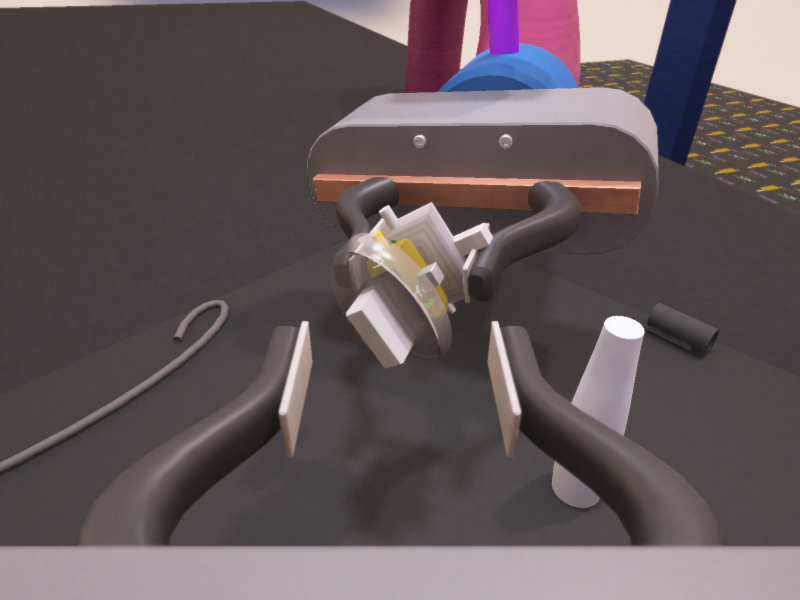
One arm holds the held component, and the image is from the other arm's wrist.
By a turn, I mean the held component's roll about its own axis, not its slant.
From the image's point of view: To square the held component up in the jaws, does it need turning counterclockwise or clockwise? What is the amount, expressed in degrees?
28.1 deg clockwise
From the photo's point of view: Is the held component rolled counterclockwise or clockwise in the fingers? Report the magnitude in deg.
28.1 deg counterclockwise
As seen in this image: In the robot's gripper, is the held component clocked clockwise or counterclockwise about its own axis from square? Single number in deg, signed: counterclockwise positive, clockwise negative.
28.1
